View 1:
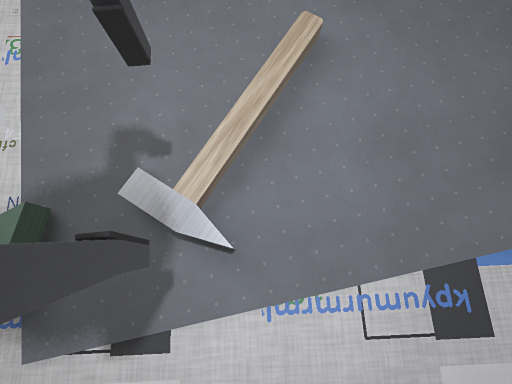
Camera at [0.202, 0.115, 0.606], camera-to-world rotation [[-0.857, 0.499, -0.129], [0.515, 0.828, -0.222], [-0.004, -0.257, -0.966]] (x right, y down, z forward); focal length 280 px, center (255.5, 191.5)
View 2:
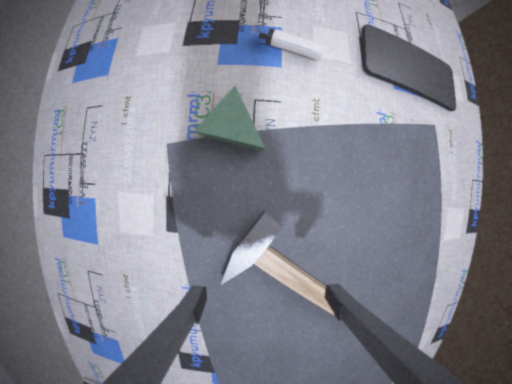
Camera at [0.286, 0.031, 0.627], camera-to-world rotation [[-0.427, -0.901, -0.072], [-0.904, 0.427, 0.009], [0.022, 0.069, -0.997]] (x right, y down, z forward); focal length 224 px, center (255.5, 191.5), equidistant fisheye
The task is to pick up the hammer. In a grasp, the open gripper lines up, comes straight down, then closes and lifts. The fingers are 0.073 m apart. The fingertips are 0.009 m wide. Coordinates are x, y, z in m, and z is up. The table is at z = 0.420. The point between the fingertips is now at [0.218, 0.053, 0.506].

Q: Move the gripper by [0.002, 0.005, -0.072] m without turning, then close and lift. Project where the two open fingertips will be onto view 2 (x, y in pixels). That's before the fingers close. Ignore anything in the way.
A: [215, 254] and [295, 254]

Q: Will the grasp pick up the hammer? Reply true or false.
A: true
